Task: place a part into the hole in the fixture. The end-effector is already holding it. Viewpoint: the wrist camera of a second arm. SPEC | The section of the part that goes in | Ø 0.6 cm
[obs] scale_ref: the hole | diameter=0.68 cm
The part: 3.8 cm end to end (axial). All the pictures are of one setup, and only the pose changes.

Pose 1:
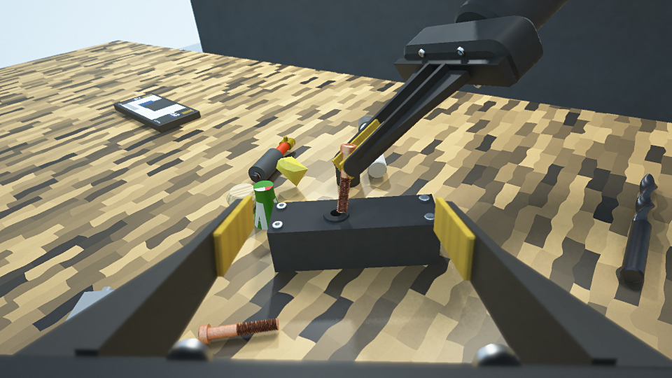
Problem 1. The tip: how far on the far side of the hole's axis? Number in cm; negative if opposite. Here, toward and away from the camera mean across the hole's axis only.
-0.2

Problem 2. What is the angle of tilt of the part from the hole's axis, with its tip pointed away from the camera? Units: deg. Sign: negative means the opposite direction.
-18

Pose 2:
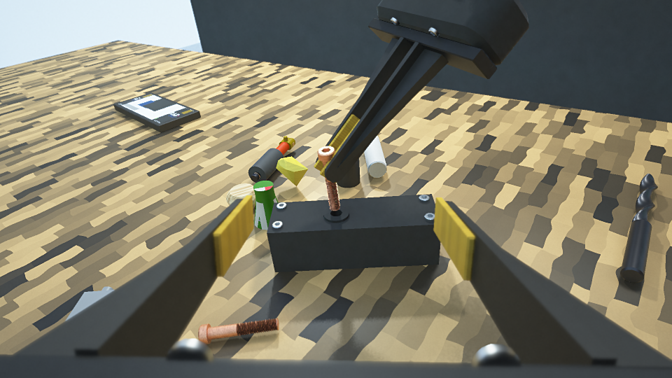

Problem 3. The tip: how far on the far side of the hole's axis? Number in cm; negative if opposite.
+0.2

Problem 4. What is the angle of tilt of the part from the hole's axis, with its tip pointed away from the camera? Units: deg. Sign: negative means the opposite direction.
+2

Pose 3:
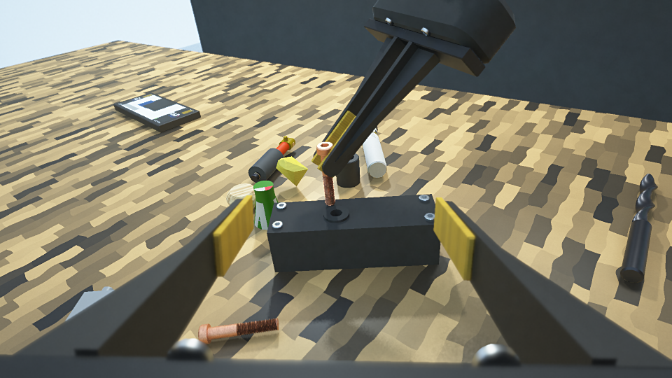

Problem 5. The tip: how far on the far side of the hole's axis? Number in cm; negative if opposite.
+1.0

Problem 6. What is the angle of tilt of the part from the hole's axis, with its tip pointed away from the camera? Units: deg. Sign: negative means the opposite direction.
0

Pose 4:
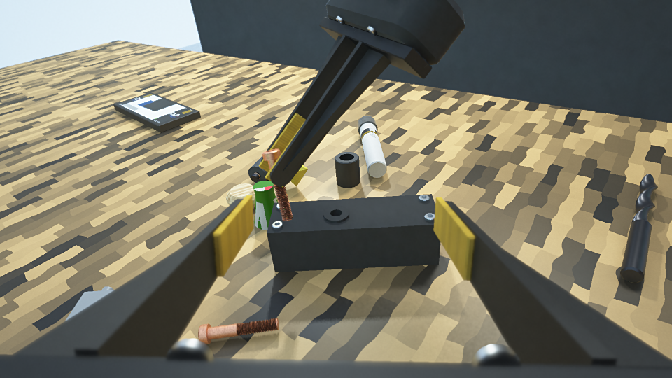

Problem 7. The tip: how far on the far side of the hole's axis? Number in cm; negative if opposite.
-0.9

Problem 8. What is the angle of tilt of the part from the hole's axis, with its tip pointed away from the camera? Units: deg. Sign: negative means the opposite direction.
-18

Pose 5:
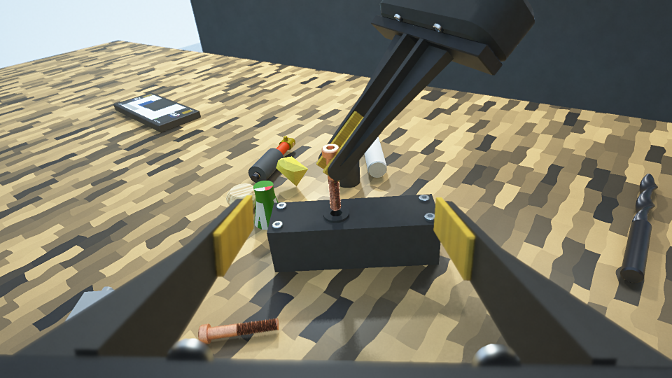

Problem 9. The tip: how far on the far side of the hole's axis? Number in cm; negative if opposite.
0.0

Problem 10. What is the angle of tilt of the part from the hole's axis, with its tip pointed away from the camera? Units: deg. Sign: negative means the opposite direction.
0

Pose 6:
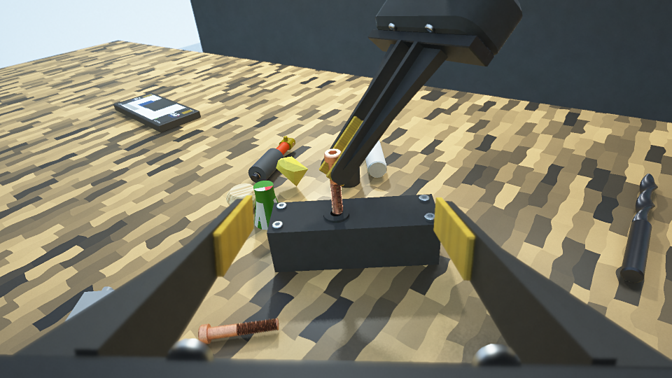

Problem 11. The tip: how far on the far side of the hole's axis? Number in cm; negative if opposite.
+0.1

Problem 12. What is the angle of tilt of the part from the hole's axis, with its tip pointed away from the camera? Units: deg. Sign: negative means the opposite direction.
0
